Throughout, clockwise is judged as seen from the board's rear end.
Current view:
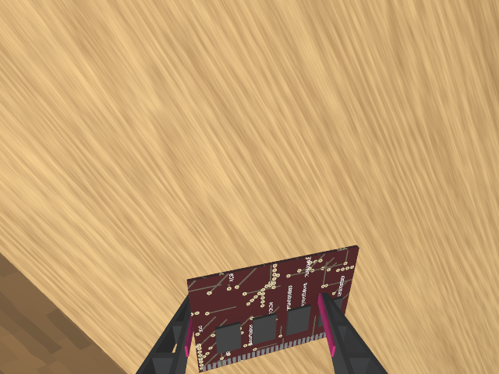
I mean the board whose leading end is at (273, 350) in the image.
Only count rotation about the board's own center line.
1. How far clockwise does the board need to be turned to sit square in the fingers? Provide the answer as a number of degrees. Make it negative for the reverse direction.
16

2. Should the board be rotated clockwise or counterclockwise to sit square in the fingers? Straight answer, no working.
Clockwise
